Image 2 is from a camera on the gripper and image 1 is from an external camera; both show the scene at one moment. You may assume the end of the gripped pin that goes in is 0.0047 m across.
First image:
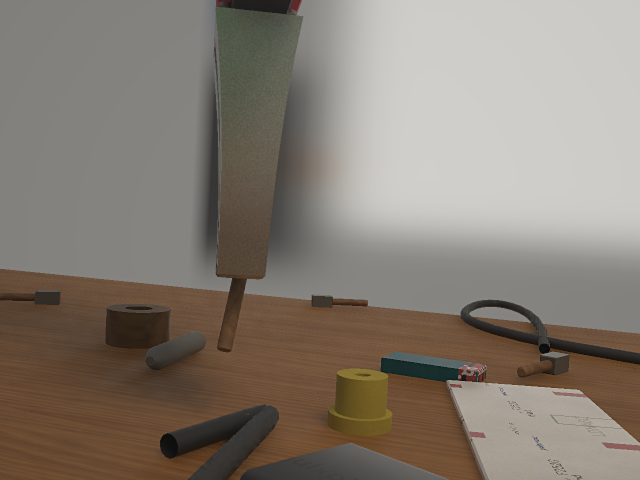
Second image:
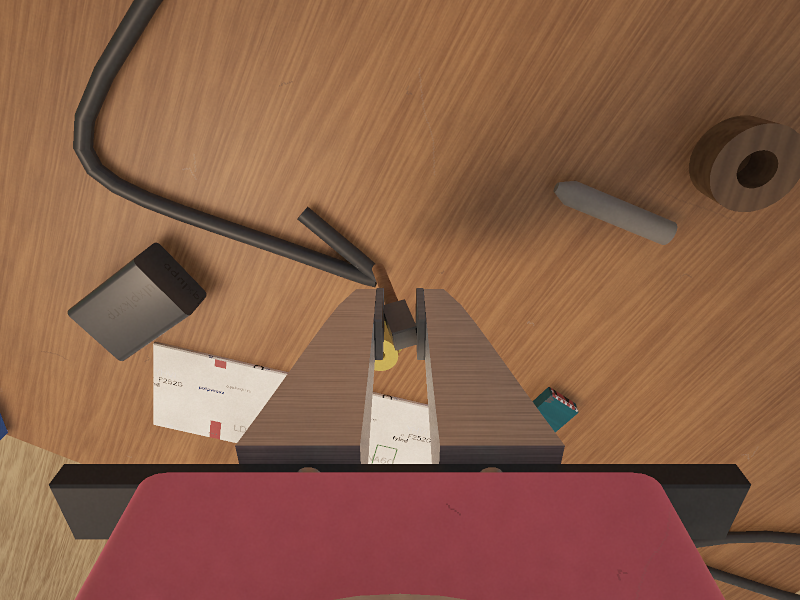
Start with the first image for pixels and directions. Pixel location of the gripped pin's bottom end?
(223, 351)
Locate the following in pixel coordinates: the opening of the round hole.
(362, 374)
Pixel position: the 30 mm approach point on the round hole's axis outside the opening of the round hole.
(368, 279)
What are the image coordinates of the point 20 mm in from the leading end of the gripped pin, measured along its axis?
(237, 288)
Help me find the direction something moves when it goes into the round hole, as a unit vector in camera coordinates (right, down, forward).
[-0.06, 1.00, 0.04]
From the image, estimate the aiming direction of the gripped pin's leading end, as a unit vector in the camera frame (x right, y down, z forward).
[-0.18, 0.94, -0.30]
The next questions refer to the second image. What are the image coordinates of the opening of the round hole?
(379, 355)
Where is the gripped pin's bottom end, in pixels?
(377, 267)
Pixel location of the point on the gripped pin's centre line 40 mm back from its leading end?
(406, 339)
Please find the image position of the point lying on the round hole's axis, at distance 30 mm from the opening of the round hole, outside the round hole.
(371, 401)
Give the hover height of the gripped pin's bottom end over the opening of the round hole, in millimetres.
6.0 mm
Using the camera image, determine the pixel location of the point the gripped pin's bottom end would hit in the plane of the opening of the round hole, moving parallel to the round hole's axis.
(379, 260)
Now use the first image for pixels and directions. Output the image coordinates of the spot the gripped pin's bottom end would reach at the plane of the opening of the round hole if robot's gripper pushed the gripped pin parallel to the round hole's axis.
(222, 370)
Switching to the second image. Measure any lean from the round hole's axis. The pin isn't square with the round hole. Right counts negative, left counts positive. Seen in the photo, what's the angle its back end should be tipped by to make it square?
20°
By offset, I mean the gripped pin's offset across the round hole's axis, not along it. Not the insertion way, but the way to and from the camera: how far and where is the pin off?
43.1 mm too close to the camera
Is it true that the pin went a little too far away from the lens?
No
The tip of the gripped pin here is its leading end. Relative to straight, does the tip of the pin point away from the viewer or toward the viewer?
toward
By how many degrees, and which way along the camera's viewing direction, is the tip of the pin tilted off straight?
7° toward the camera
